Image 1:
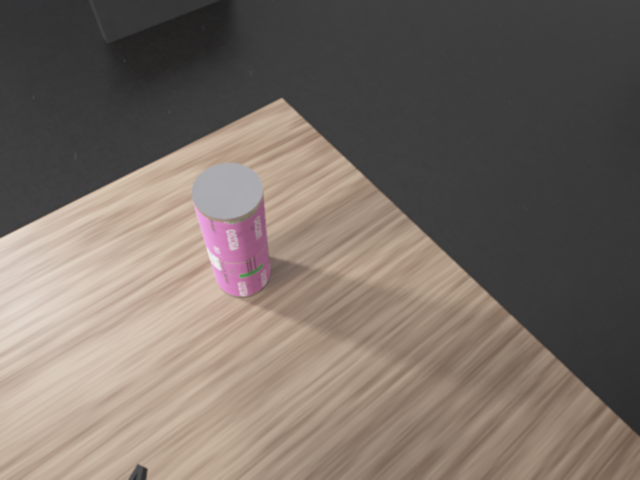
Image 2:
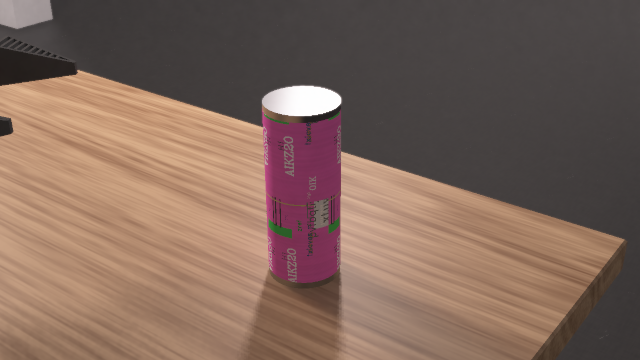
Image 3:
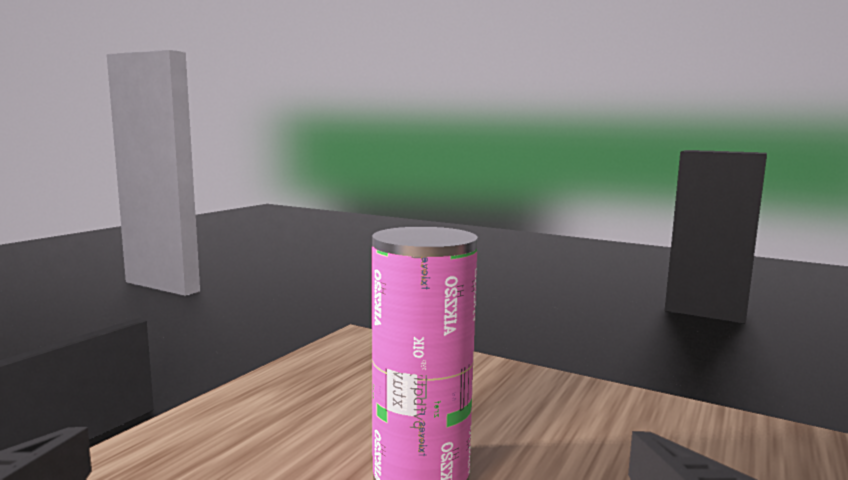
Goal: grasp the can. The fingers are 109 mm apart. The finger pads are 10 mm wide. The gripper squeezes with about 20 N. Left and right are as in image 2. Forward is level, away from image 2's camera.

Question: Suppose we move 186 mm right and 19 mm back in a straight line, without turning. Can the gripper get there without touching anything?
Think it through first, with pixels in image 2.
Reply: Path of the gripper's tip: (46, 94) to (305, 102)
Height above the table: 125 mm to 125 mm
Nothing is in the way.
Answer: Yes.
